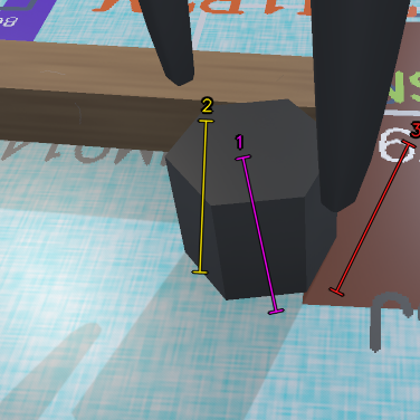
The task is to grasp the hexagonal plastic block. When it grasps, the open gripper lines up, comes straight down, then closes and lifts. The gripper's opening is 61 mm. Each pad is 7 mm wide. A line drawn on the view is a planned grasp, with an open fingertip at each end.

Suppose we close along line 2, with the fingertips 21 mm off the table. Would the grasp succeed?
No
